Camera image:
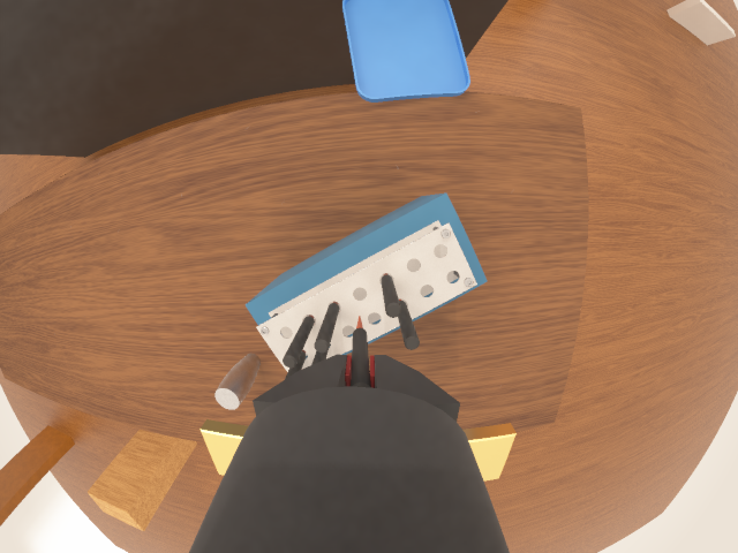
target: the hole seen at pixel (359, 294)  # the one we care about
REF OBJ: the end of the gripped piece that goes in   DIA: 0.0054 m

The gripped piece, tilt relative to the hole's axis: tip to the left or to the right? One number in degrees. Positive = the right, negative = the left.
-2
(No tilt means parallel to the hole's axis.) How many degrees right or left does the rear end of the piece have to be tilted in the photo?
2° left.
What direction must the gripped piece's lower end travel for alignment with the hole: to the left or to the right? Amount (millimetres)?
left, 1.1 mm
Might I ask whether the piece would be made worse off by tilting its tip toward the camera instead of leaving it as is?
No
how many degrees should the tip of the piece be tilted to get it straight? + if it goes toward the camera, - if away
+3°
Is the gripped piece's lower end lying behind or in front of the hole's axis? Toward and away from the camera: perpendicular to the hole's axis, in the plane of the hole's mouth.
behind
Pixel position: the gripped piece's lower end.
[359, 316]
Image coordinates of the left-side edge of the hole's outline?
[352, 293]
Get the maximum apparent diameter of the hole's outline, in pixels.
14 px
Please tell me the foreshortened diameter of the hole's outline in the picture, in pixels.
13 px
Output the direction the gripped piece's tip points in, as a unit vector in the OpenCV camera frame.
[-0.03, -0.19, 0.98]
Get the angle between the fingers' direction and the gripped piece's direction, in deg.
3 degrees
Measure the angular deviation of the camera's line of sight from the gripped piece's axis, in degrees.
19 degrees
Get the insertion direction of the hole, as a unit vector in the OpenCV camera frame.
[0.00, -0.24, 0.97]
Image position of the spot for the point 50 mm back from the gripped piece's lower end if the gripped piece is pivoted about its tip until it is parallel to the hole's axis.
[356, 350]
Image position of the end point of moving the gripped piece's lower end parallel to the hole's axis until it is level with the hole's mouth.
[360, 309]
